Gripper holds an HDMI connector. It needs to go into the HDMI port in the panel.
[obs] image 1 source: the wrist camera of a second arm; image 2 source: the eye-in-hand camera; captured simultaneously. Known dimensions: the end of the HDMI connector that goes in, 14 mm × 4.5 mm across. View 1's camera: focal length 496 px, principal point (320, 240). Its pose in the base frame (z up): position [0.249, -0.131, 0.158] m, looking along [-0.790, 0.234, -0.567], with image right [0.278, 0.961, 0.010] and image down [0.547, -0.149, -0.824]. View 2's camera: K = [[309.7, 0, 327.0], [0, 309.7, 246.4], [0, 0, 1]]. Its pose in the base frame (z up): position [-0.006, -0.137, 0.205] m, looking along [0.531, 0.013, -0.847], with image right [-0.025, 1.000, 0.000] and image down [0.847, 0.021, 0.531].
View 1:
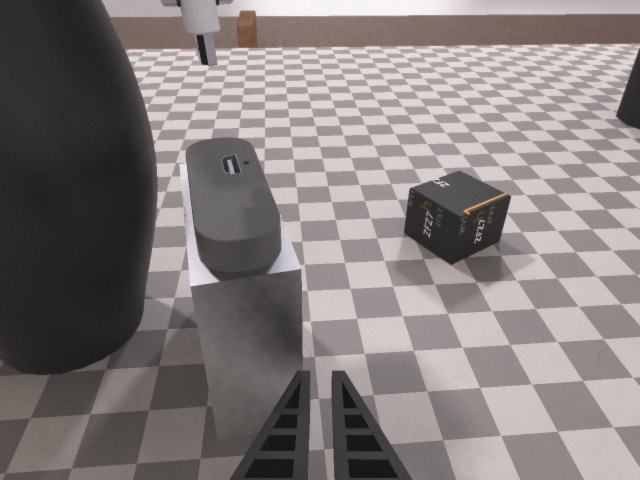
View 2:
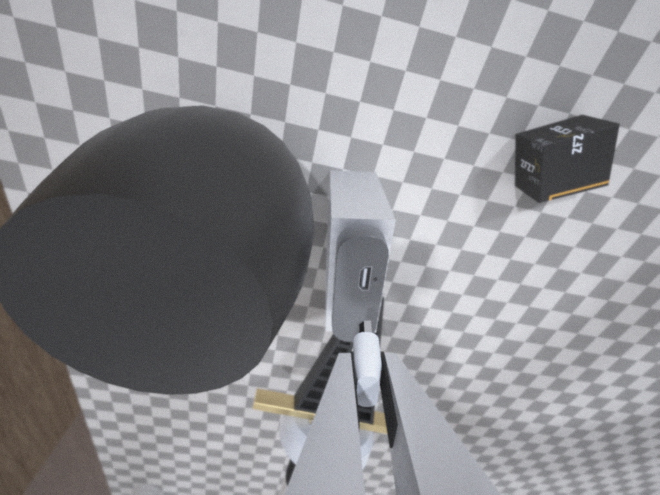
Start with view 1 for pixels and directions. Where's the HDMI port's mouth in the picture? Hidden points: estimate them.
(230, 164)
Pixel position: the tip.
(207, 61)
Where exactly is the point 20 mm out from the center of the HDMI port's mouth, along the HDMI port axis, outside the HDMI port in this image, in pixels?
(225, 108)
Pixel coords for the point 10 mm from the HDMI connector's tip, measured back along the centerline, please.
(201, 25)
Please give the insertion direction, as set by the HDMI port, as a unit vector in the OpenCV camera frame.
[-0.01, 0.82, 0.57]
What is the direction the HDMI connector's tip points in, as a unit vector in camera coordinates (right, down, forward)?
[0.06, 0.84, 0.54]
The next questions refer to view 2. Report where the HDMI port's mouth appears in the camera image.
(364, 278)
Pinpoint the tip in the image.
(364, 333)
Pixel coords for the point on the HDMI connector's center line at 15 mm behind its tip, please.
(365, 363)
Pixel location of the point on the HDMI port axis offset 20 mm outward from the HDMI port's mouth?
(369, 306)
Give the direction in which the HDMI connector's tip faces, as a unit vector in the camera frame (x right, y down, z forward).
[0.06, -0.48, 0.87]
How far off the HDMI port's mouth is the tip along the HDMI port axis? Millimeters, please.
35.3 mm
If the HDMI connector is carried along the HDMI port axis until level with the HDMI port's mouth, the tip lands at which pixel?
(356, 279)
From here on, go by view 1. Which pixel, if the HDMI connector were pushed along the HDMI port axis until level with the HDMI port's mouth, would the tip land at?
(219, 166)
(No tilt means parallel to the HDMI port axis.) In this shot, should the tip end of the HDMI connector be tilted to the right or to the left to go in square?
It should be tilted to the left.
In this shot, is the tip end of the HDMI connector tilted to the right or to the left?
It's tilted to the right.
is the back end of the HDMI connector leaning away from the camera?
yes
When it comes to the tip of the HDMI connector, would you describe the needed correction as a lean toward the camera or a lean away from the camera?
Away
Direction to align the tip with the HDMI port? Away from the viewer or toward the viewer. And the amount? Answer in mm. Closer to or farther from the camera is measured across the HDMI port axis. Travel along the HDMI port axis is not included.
0.7 mm away
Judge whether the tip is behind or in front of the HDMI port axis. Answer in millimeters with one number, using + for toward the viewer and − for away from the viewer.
0.7
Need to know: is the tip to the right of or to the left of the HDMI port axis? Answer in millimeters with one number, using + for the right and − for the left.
-3.8
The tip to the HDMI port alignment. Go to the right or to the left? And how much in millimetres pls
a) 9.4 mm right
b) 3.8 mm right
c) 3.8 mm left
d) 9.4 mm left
b
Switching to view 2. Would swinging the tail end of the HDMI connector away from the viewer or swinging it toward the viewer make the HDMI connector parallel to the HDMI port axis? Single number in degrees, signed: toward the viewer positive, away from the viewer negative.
-4
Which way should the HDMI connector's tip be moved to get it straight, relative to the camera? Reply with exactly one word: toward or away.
toward
